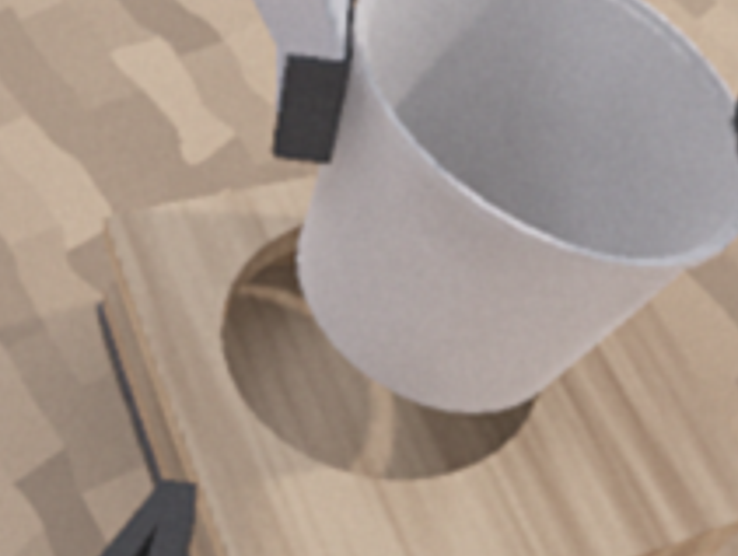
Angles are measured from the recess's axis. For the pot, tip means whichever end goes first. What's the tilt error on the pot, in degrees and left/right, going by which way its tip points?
10° left
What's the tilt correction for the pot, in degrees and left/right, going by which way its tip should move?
10° right
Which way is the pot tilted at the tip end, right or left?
Left
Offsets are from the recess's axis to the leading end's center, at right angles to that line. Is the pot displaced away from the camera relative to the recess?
Yes
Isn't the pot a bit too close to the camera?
No
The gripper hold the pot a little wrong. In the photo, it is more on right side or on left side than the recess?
Right side
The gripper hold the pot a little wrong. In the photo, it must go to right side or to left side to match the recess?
Left side
